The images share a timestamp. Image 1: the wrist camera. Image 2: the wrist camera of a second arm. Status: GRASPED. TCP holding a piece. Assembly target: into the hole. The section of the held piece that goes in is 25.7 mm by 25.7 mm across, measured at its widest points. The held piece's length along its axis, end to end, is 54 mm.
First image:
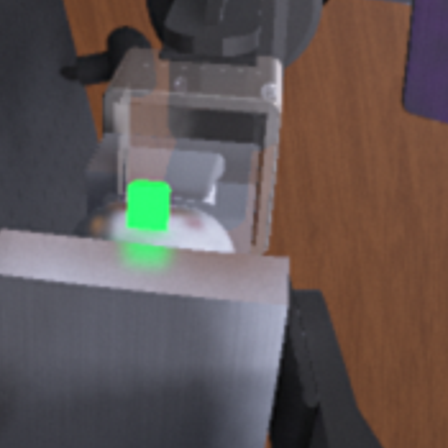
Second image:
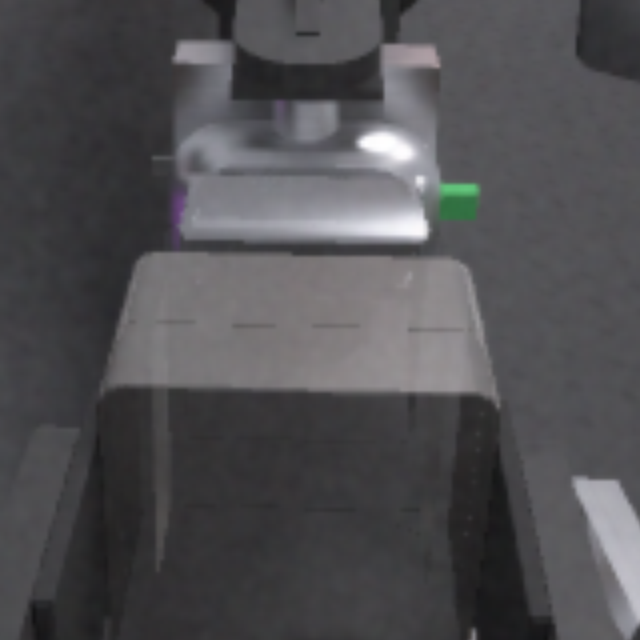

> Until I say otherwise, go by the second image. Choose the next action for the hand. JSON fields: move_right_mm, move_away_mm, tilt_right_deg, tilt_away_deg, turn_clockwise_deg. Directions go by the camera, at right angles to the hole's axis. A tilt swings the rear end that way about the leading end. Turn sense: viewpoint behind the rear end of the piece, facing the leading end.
{"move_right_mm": 0.0, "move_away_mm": -0.1, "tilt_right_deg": 0, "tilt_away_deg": 0, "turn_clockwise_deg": 0}
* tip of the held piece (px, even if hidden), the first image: [179, 203]
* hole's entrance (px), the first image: [187, 176]
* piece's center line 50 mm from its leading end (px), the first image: [128, 392]
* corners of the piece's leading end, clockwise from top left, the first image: [110, 133], [255, 144], [244, 270], [109, 257]
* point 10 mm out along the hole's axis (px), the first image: [181, 201]
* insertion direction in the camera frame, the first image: [0.28, -0.40, 0.87]
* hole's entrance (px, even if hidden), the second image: [299, 398]
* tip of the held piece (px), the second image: [300, 345]
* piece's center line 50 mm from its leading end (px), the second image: [304, 168]
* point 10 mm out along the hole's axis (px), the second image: [300, 348]
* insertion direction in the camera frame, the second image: [-0.11, 0.40, -0.91]
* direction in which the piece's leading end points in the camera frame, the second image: [-0.11, 0.40, -0.91]
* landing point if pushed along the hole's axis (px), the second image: [299, 399]
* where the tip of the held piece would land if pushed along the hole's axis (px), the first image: [186, 176]
